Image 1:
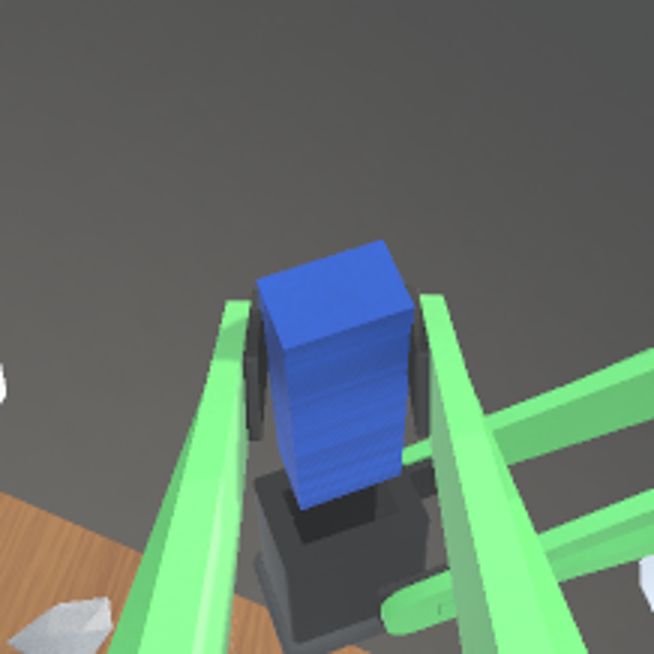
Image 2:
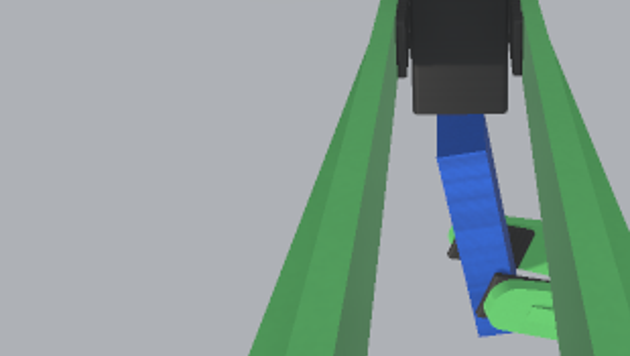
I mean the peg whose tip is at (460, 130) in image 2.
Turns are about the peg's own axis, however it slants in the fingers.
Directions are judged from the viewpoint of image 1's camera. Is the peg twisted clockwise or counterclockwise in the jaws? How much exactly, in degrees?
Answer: counterclockwise, 19°
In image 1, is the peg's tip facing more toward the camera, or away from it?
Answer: away
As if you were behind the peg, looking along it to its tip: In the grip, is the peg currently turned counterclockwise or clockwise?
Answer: counterclockwise
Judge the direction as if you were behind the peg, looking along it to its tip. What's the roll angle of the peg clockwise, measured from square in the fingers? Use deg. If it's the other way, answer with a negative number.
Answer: -19
